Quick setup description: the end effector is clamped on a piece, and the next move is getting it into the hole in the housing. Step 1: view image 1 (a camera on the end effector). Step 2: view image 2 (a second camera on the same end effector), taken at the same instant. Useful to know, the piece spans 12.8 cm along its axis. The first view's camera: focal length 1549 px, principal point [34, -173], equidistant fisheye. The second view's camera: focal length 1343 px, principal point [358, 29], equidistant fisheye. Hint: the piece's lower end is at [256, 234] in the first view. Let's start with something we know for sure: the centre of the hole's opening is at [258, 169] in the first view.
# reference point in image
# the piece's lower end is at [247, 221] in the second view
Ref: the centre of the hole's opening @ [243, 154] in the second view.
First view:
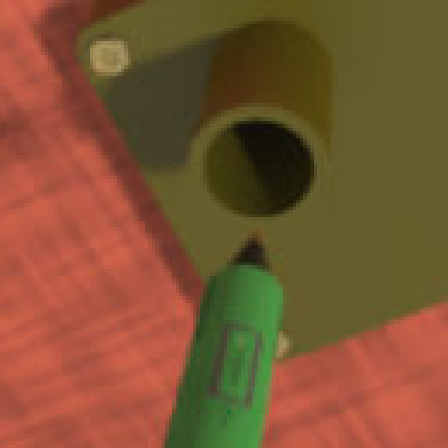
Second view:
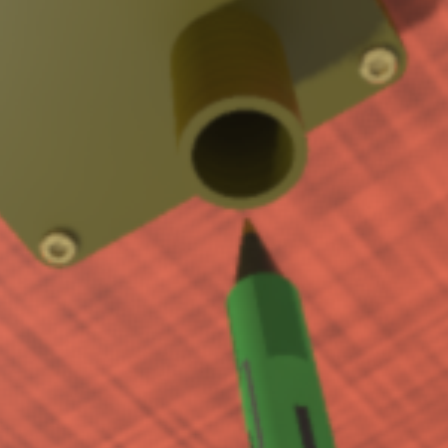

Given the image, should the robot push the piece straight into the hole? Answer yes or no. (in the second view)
No. Swing the piece's tail end 3 degrees closer to the camera, pivoting on its leading end. Then slide it straight in.
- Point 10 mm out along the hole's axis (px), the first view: [253, 203]
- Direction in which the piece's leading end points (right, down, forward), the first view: [0.22, -0.21, 0.95]
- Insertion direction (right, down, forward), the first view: [0.20, -0.26, 0.94]
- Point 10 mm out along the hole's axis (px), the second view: [249, 189]
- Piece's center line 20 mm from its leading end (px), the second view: [265, 314]
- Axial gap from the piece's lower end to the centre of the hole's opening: 18.0 mm
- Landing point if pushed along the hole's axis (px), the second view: [236, 155]
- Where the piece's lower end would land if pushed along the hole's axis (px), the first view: [265, 169]
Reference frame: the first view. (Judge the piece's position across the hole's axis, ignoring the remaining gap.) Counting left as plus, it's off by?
-1.0 mm
